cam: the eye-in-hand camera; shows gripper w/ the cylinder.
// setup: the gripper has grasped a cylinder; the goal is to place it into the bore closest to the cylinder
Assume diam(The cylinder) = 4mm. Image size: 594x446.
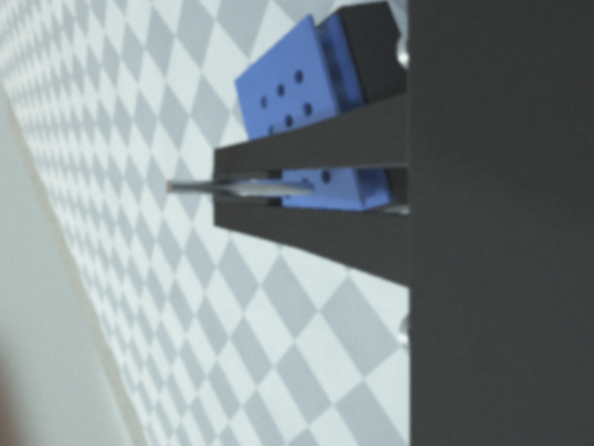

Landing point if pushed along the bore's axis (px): [322, 187]
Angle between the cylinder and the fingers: 90°
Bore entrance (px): [325, 176]
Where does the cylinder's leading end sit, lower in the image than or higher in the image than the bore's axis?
Lower
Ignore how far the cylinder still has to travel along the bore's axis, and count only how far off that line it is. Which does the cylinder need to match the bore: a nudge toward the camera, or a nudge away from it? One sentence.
It needs a nudge toward the camera.
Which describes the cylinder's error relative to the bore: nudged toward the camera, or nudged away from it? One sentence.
It's nudged away from the camera.
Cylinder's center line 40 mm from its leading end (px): [194, 187]
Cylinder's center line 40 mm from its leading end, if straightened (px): [195, 207]
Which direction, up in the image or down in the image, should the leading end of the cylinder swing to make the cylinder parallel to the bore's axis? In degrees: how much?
Up, 8°
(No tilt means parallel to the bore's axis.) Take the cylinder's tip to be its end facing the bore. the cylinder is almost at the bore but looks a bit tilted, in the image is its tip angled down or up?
its tip is angled down.
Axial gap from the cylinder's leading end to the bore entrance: 3.5 mm
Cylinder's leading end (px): [313, 188]
